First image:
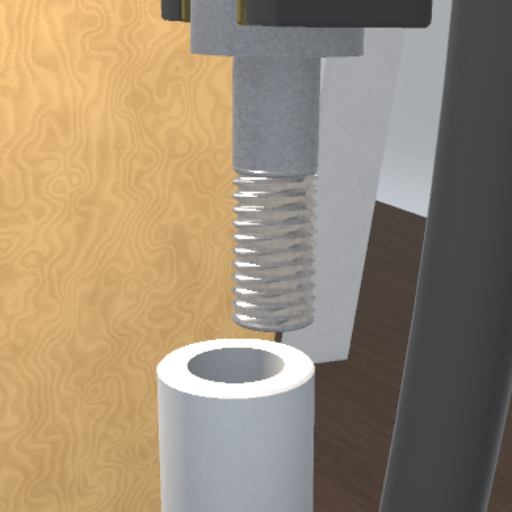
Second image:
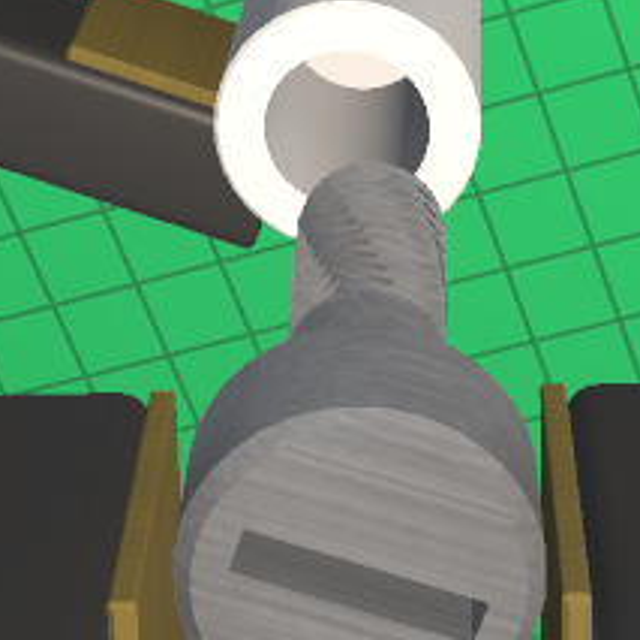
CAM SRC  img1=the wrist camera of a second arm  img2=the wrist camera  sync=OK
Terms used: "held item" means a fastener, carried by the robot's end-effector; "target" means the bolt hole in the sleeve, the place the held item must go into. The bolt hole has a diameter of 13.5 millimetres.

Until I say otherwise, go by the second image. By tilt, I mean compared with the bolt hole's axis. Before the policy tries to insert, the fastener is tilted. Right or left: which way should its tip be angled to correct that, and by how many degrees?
Right, 2 degrees
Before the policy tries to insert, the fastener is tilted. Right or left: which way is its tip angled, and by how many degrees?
Left, 2 degrees
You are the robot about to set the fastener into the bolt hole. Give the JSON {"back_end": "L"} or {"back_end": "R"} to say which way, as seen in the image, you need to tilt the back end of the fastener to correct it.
{"back_end": "L"}
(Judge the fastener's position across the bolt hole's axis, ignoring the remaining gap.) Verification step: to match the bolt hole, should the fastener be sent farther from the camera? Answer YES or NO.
NO
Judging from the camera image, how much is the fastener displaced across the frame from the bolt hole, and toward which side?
3 mm toward the right
